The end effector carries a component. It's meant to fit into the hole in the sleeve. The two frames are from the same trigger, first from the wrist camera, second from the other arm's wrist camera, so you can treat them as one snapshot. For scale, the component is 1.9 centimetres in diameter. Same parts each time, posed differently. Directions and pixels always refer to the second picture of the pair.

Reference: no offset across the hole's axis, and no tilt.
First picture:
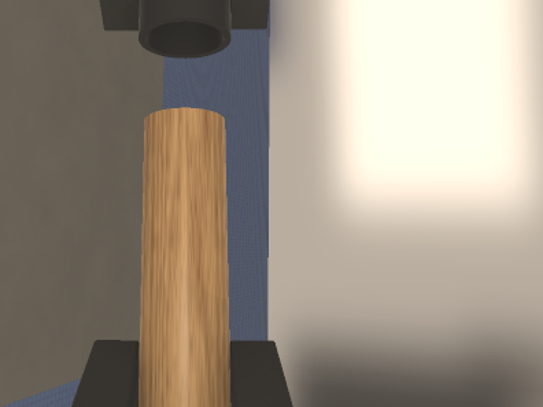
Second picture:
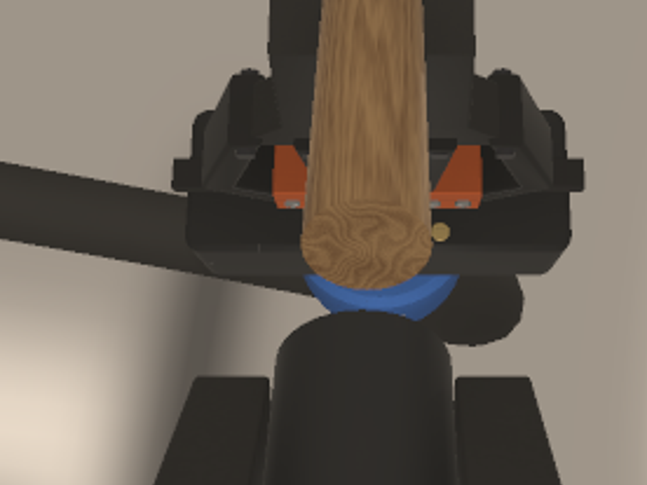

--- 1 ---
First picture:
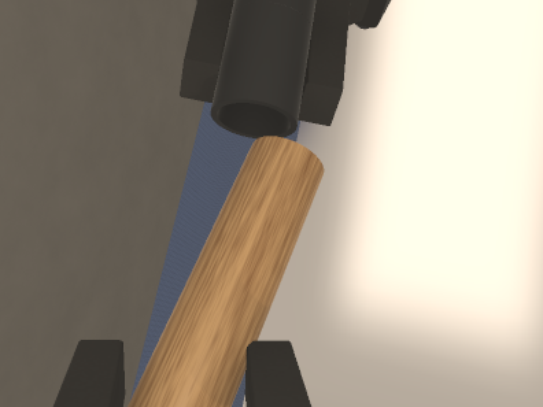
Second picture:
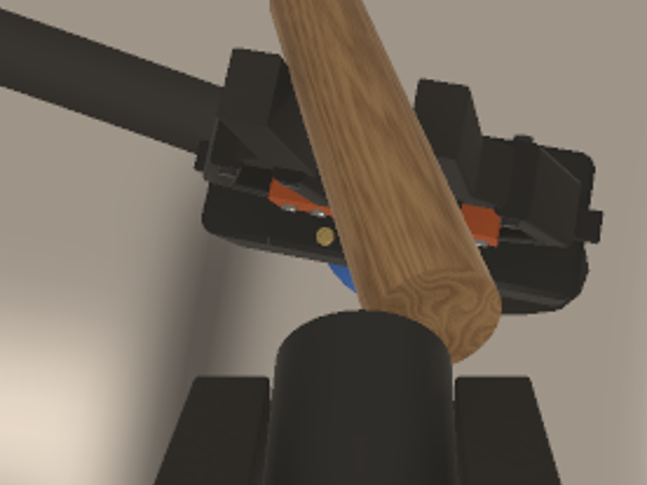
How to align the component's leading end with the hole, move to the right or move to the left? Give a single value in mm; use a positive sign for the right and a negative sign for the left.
-9.8
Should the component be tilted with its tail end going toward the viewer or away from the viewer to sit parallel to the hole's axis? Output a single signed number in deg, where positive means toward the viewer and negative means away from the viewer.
6.6
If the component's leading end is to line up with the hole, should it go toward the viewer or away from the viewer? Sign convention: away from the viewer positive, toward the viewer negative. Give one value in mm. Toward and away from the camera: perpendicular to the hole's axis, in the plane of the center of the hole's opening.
-3.6
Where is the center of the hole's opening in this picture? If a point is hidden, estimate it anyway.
(363, 368)
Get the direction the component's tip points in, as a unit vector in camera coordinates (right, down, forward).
[0.23, 0.49, -0.84]
